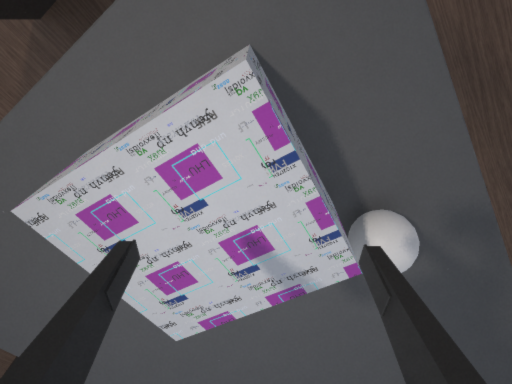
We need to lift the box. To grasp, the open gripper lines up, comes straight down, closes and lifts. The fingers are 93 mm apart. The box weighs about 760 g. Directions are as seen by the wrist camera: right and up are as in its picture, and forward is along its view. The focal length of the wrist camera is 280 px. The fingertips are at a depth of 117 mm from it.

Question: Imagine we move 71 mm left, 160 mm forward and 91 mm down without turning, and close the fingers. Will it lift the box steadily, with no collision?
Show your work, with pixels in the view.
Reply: Open fingertips: (134, 308) and (228, 310)
Their height above the table: 73 mm
Way in: clear.
The fingers overlap it by 25 mm from their tips.
They meet a corner or a slope.
That's too steep for friction to hold.
Answer: No.

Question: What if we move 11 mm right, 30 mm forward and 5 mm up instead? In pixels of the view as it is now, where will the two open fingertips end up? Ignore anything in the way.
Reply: (182, 228) and (360, 232)

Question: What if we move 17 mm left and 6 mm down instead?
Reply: (97, 262) and (320, 266)

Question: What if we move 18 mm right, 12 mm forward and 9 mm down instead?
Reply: (189, 262) and (390, 266)

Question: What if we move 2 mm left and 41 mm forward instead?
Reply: (165, 234) and (330, 237)
